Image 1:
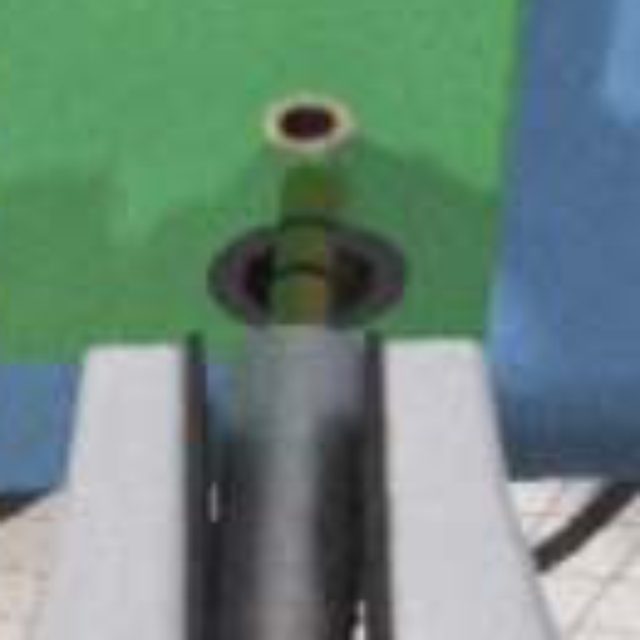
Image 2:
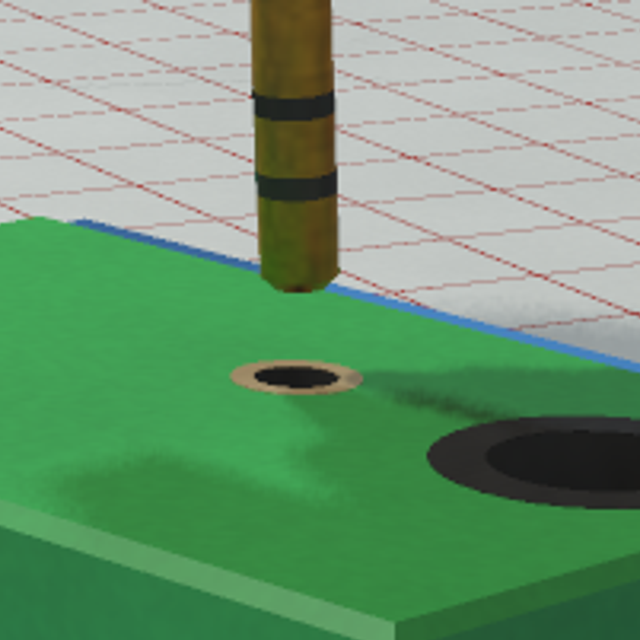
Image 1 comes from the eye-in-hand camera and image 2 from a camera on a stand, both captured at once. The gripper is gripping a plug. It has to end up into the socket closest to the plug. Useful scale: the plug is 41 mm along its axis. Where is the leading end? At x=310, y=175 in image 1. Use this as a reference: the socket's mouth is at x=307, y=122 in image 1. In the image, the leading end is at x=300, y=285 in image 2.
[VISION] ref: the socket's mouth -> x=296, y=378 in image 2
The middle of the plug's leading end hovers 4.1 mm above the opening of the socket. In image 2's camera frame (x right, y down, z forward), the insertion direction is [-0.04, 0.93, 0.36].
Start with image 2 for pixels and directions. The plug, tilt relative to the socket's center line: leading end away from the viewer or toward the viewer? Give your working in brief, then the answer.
If it were straight, the plug would be seen about 76° from end-on
It's seen about 74° from end-on
Its tail end leans 76 - 74 = 2° toward the viewer, so its leading end points away from the viewer
Answer: away
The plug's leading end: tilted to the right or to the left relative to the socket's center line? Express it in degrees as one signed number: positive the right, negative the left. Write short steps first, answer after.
Leading end at x=300, y=285
10 mm back along its center line: x=292, y=57
If it were straight, that would be at x=304, y=55
The difference has a component of 11.9 px to the left
At about 23.52 px/mm, that's 11.9 / 23.52 = 0.5 mm
Its tail end leans asin(0.5 / 10) = 3° that way, so its leading end points to the right
Answer: 3
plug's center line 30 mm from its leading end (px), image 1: x=283, y=603
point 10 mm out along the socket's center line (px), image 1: x=310, y=252
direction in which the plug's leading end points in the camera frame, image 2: [0.01, 0.91, 0.41]
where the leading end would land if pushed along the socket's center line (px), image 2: x=298, y=377
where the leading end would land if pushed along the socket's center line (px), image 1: x=308, y=123
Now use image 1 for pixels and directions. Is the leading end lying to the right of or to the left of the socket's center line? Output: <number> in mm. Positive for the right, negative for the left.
0.1
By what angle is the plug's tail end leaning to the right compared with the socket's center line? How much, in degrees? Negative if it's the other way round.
-4
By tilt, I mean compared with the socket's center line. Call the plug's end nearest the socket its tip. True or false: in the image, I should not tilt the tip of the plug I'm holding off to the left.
False
